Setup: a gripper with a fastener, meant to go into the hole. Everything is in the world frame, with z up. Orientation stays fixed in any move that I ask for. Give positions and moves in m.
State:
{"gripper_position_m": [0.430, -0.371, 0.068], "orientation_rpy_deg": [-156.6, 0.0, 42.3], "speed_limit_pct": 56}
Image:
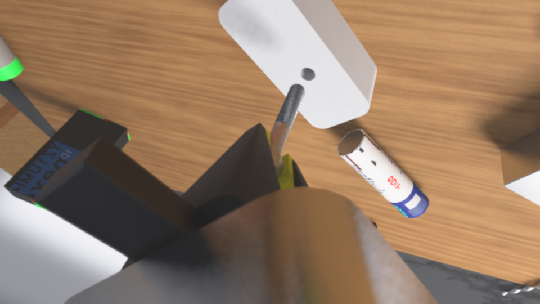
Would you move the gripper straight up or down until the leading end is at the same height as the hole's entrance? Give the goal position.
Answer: [0.430, -0.371, 0.053]
